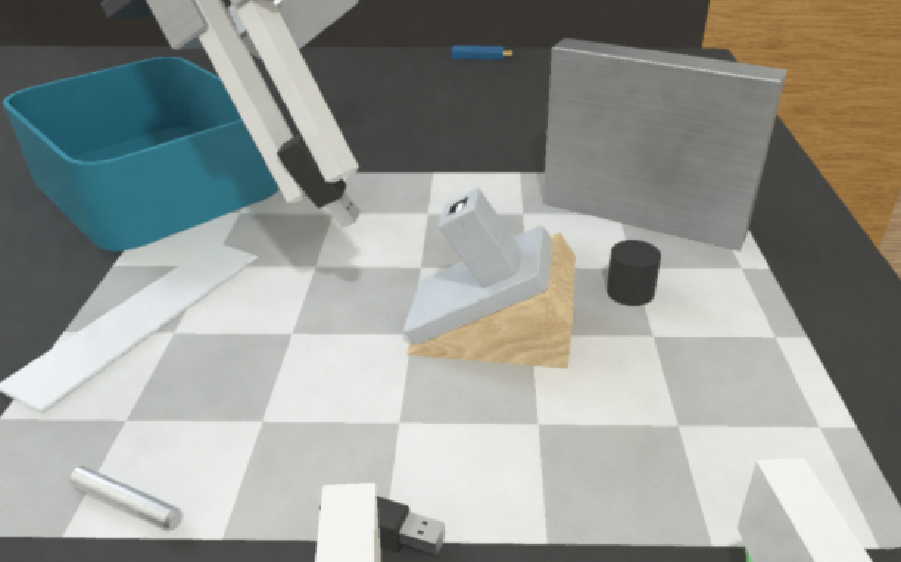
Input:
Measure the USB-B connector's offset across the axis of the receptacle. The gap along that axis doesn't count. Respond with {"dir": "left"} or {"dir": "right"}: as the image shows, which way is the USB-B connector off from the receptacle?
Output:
{"dir": "left"}
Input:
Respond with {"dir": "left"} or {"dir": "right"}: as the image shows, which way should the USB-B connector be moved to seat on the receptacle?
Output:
{"dir": "right"}
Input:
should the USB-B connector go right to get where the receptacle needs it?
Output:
yes
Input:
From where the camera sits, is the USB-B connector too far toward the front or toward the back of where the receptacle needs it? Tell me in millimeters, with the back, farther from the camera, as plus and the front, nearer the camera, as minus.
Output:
+20.7 mm
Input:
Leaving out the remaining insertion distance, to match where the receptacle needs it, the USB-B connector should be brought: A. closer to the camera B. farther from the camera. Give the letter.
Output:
A
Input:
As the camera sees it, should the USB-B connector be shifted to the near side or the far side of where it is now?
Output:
the near side
